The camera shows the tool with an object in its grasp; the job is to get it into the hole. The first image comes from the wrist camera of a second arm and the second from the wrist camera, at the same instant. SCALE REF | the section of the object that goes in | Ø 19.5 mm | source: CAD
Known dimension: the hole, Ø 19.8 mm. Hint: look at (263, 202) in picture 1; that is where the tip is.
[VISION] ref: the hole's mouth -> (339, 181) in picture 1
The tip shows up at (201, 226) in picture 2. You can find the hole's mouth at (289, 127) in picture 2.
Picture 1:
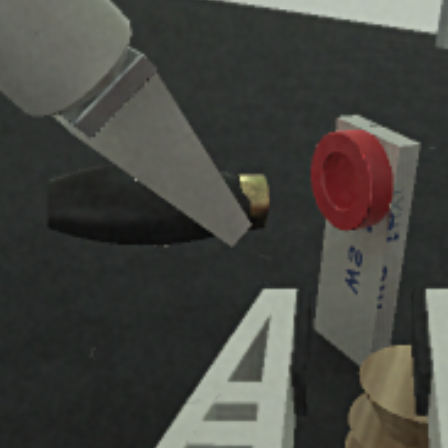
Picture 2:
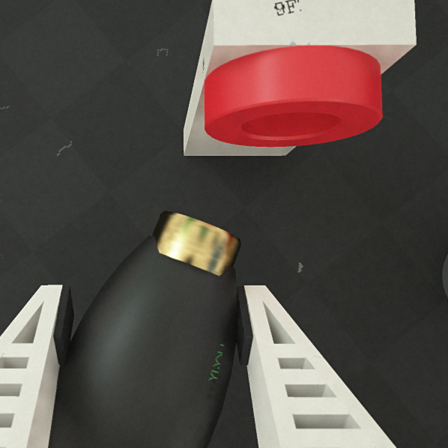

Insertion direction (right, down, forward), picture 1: [0.79, -0.13, 0.60]
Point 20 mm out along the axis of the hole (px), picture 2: (291, 224)
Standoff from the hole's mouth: 19 mm
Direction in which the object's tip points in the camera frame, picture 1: [0.95, 0.00, 0.30]
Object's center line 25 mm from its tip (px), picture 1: (192, 202)
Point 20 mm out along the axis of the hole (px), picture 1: (291, 189)
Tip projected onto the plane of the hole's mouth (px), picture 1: (308, 194)
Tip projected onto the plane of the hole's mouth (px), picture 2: (200, 141)
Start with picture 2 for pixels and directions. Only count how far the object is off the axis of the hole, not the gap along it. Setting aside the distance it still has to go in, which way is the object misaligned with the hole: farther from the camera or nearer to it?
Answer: Farther
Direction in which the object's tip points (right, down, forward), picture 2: [0.36, -0.93, 0.07]
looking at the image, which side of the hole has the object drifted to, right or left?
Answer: left
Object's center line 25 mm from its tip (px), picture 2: (161, 330)
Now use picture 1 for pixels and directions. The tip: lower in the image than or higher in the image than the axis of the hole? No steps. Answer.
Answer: Lower
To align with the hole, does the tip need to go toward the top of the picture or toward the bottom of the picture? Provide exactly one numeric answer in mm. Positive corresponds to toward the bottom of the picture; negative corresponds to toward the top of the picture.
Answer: -3
